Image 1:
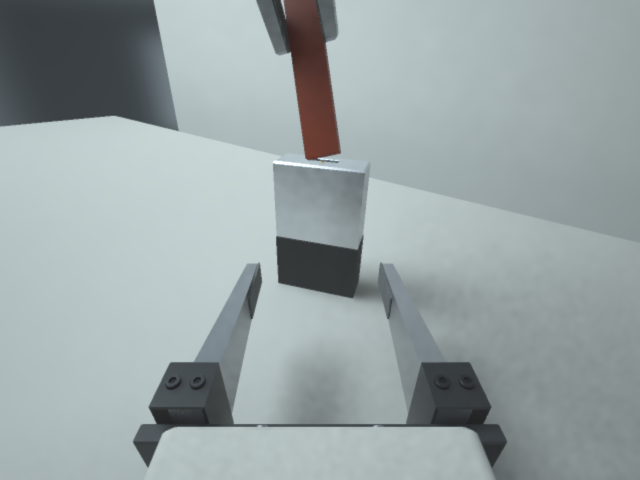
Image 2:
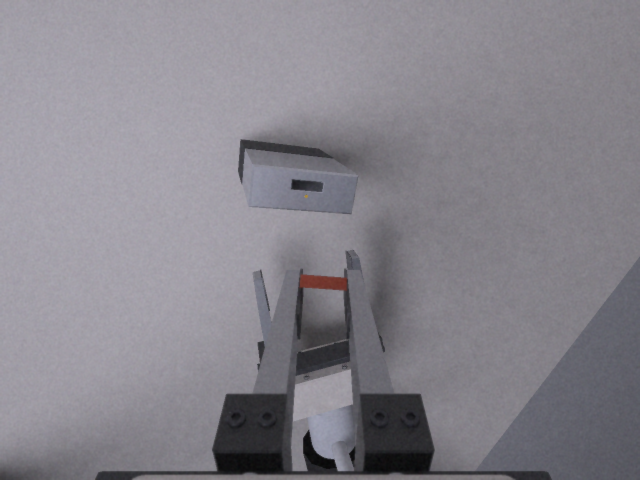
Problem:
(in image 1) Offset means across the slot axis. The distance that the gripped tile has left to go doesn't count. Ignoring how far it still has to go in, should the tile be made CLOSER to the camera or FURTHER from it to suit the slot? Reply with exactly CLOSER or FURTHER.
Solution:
FURTHER
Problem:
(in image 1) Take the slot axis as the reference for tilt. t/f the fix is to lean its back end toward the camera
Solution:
true
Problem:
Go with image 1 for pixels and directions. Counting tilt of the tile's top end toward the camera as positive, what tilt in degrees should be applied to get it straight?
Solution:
30°
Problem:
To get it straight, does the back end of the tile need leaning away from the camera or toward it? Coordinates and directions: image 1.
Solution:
Toward the camera
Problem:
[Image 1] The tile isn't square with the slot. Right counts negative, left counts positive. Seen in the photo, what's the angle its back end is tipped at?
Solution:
10°
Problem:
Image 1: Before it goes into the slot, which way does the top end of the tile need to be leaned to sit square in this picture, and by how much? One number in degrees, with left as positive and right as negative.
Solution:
-10°
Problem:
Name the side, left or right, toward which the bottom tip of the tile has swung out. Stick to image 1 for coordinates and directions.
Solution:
right
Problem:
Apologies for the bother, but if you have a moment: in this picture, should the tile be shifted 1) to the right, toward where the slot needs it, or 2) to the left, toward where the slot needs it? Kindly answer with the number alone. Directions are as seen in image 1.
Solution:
1
